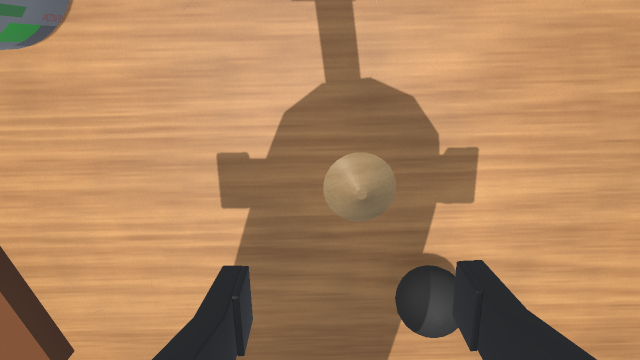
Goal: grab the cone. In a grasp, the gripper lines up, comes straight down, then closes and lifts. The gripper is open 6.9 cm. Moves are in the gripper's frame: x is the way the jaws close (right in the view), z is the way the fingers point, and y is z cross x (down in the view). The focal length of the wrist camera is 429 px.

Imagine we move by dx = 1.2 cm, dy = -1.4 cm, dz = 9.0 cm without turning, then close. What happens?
It slips out of the fingers as they lift.
